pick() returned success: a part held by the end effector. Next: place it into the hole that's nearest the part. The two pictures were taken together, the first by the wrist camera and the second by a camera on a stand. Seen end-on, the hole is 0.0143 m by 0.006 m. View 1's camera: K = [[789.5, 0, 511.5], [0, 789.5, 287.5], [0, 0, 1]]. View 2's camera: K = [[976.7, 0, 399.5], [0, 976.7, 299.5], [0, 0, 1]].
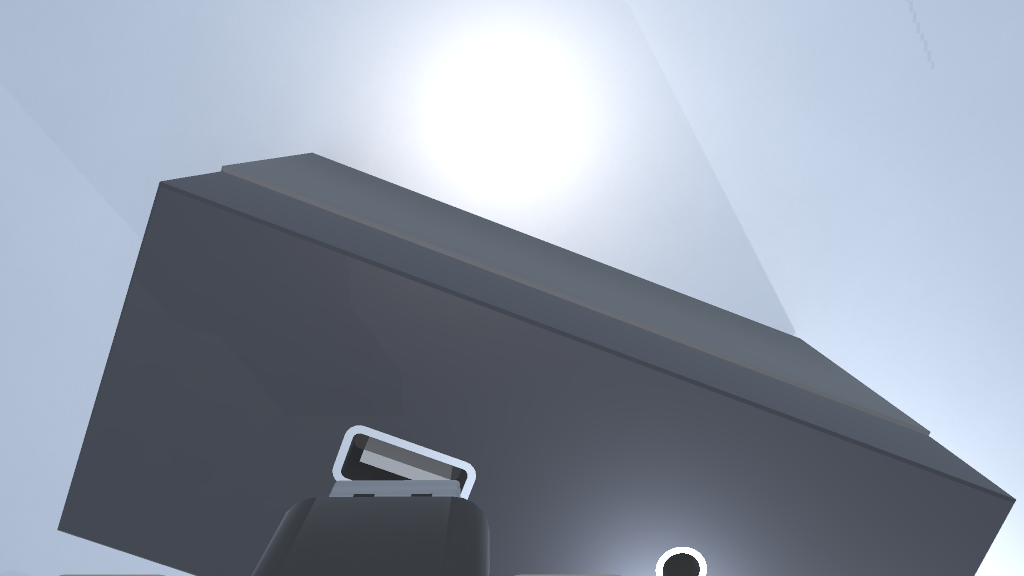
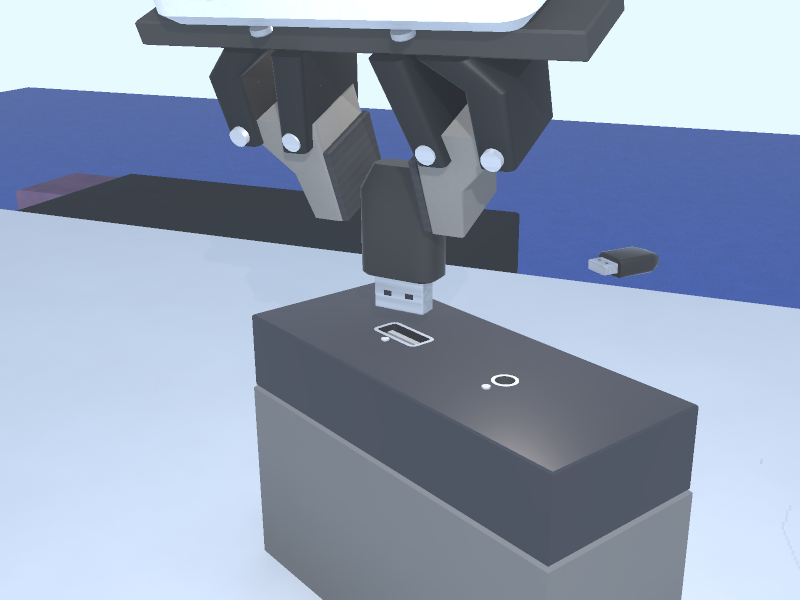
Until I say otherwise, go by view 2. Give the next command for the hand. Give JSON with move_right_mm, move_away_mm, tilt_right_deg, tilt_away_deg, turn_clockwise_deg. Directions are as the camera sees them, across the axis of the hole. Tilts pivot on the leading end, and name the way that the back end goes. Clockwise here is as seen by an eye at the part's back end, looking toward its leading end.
{"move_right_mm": -0.1, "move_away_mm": 0.1, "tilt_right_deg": 0, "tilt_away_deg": 0, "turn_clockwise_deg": 21}

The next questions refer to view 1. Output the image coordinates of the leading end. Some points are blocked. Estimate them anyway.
[398, 501]

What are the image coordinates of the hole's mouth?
[404, 473]

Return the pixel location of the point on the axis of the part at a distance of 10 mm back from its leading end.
[385, 550]

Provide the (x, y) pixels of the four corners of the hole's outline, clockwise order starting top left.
[355, 431], [469, 471], [452, 514], [339, 475]

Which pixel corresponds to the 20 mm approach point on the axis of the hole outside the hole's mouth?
[378, 566]

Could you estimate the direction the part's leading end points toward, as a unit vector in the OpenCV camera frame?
[-0.01, -0.20, 0.98]

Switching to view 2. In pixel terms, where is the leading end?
[403, 307]

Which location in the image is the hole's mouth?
[403, 334]

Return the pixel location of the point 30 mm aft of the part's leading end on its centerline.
[403, 188]

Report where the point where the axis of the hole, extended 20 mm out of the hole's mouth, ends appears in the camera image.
[403, 257]

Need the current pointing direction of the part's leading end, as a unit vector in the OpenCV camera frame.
[0.01, 0.94, 0.34]

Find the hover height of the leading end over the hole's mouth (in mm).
7.1 mm

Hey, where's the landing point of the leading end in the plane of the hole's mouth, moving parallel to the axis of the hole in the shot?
[404, 334]

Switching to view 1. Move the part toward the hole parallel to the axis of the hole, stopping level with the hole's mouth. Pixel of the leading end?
[405, 473]
